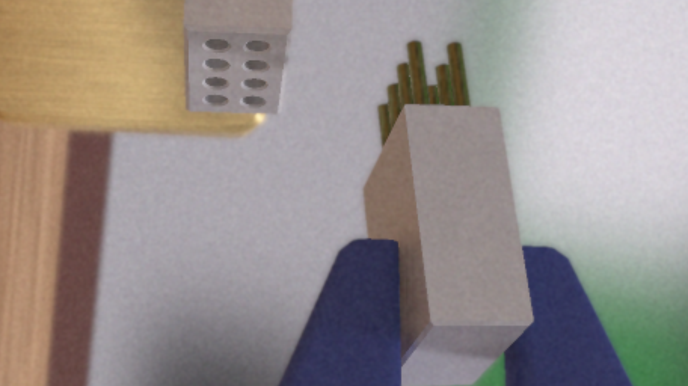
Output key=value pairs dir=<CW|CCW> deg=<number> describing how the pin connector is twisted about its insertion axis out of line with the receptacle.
dir=CW deg=6

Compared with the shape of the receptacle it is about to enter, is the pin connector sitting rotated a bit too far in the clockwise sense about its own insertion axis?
Yes

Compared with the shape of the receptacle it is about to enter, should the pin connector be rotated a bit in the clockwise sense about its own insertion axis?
No

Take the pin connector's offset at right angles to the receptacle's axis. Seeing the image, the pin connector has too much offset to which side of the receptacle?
The right

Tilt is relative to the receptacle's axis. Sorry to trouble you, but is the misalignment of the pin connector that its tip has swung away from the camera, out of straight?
Yes

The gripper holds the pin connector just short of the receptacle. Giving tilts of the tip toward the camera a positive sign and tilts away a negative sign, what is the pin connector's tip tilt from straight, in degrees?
-3°

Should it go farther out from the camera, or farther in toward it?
Farther out from the camera, 0.8 mm.

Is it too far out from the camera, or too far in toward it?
Too far in toward the camera, 0.8 mm.

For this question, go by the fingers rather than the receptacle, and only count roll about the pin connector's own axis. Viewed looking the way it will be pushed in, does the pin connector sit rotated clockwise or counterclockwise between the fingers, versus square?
clockwise

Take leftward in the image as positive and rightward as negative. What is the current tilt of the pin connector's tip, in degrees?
4°
